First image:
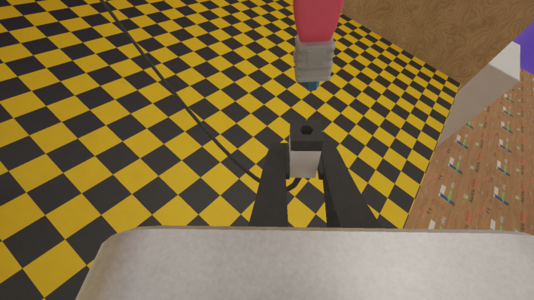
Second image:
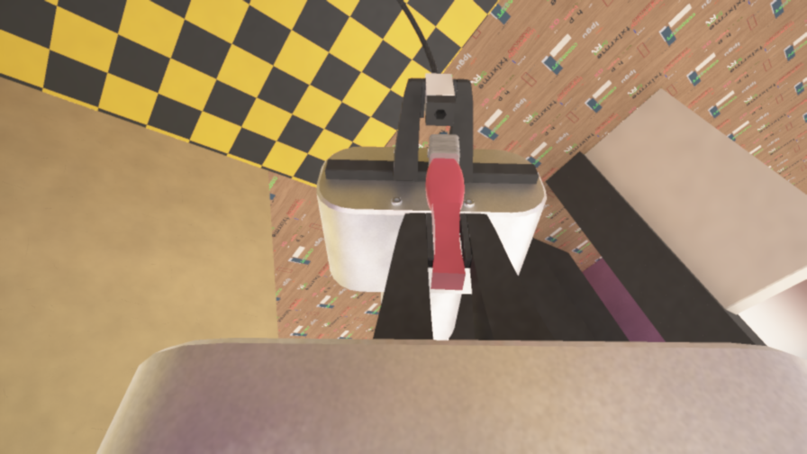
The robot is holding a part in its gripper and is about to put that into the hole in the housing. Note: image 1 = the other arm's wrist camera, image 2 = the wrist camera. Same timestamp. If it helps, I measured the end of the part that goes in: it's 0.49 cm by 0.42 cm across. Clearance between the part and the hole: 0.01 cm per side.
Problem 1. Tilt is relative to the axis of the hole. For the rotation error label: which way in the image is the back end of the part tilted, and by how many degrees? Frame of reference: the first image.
Left, 3°

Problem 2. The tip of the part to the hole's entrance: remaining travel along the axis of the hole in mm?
17.7 mm

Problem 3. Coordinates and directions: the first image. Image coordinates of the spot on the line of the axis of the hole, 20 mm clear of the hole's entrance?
[312, 84]

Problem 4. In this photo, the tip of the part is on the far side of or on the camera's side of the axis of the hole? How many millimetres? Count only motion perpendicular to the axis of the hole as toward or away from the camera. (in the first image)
1.8 mm to the far side

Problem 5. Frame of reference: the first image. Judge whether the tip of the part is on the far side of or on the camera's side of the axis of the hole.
Far side

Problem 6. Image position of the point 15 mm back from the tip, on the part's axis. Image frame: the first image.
[314, 40]

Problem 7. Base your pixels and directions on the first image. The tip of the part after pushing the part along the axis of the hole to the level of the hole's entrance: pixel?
[305, 126]

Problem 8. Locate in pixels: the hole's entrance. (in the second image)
[440, 114]

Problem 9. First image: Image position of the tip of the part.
[311, 86]

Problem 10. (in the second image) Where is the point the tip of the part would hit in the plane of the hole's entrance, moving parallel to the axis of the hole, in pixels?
[440, 110]

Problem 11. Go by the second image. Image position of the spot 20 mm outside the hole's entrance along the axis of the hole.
[443, 144]

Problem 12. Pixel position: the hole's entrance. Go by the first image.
[306, 130]

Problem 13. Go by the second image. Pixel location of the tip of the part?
[443, 136]

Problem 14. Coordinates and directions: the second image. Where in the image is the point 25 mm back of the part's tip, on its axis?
[444, 180]

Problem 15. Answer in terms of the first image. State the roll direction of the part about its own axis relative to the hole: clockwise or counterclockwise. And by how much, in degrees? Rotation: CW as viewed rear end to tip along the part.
1° counterclockwise

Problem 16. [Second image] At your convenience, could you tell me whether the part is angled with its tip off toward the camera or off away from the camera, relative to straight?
Away

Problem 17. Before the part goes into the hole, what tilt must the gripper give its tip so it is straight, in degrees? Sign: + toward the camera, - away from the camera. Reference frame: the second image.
+2°
